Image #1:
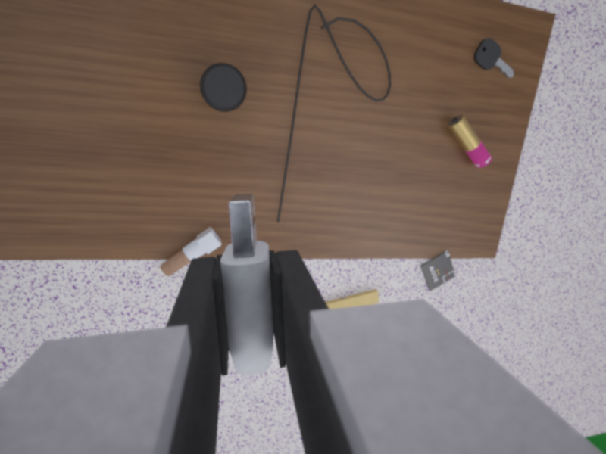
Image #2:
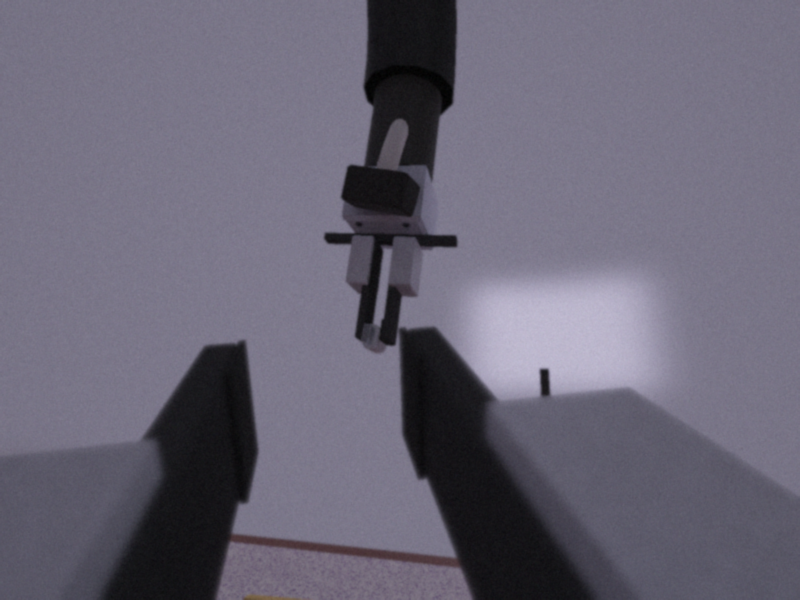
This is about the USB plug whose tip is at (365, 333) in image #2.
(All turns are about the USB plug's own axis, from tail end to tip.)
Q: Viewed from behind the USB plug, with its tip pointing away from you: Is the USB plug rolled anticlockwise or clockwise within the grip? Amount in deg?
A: 5° anticlockwise
